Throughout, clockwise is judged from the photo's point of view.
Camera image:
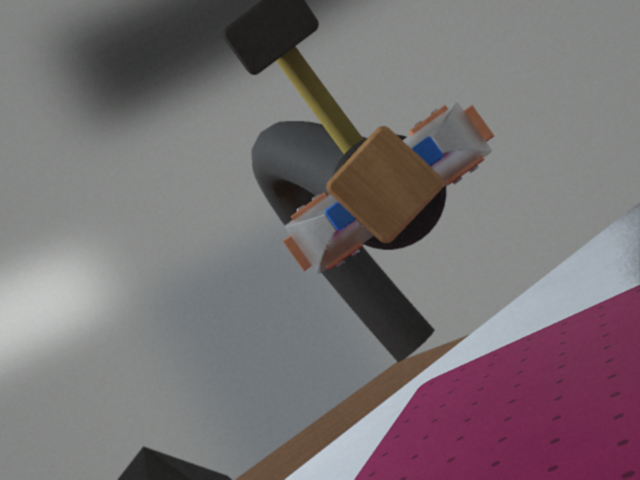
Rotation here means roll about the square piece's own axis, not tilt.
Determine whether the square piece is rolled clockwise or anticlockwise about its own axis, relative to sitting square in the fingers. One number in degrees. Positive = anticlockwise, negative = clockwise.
11.4
